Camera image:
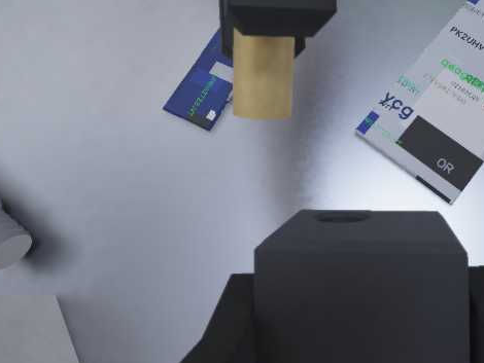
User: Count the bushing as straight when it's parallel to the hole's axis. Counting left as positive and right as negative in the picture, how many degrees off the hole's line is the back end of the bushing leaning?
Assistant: -3°
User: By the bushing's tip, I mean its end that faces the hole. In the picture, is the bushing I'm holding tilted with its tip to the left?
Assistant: Yes
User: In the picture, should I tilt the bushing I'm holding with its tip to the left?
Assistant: No
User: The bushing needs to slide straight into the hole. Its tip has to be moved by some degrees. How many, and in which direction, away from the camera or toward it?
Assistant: 13 degrees, toward the camera.
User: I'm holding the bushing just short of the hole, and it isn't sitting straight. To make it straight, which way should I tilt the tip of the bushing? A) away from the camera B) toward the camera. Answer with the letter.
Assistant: B
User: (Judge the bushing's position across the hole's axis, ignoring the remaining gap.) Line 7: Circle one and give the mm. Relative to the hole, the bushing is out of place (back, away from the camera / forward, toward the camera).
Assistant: Forward, toward the camera, 16.2 mm
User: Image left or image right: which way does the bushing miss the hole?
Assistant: Image left
